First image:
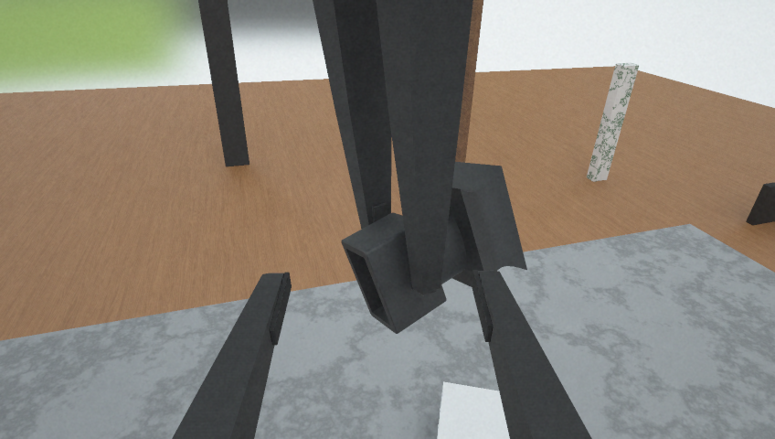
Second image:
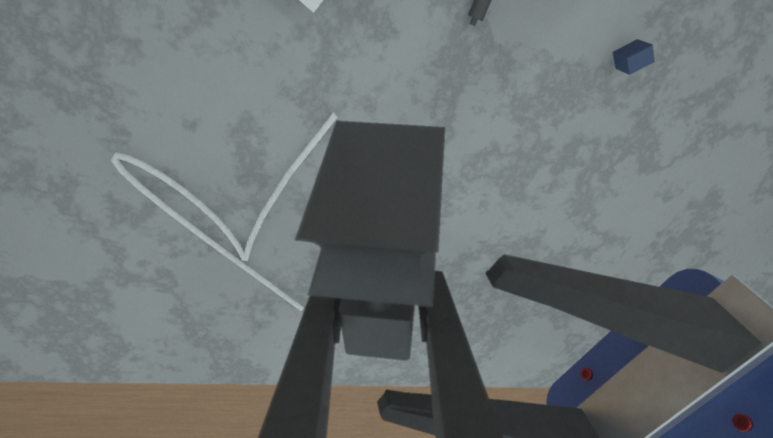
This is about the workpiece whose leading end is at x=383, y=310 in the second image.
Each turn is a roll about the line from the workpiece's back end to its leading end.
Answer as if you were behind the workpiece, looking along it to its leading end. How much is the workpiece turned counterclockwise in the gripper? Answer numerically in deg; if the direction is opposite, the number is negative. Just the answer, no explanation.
-7.7
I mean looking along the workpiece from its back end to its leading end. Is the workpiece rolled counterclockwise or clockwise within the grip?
Clockwise
